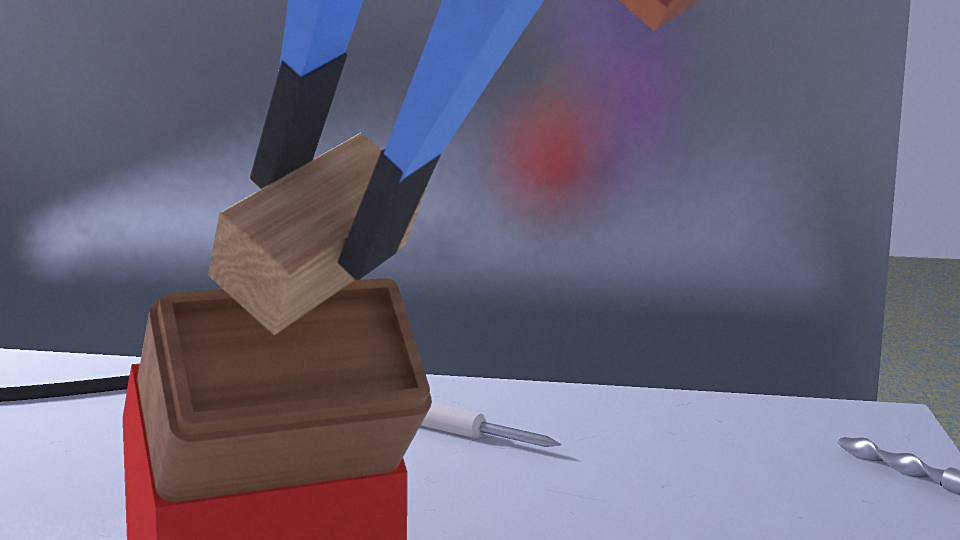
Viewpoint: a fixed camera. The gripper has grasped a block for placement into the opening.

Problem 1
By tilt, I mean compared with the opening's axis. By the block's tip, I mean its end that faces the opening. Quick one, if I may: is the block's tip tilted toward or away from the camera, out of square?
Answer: Toward
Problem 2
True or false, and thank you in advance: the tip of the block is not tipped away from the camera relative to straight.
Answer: True
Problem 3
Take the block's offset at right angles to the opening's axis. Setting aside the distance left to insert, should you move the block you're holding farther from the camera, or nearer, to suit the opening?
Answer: Nearer
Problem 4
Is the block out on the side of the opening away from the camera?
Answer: Yes
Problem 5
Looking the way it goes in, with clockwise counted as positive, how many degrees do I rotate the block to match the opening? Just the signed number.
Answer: +32
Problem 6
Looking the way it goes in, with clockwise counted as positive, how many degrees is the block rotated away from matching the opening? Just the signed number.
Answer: -32
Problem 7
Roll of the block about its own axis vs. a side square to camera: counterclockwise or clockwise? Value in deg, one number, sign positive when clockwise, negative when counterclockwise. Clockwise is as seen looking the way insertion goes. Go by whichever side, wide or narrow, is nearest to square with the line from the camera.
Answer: 33
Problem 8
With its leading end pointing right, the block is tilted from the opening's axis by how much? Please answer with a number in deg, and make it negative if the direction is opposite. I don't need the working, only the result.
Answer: 2
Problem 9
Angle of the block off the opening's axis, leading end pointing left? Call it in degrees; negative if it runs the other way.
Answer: -2
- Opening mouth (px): [296, 345]
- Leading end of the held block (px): [310, 260]
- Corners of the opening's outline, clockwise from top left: [172, 302], [387, 287], [418, 387], [193, 412]
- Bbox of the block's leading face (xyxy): [207, 193, 405, 336]
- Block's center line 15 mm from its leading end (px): [321, 221]
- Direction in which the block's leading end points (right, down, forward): [-0.28, 0.64, 0.71]
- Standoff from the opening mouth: 8 mm
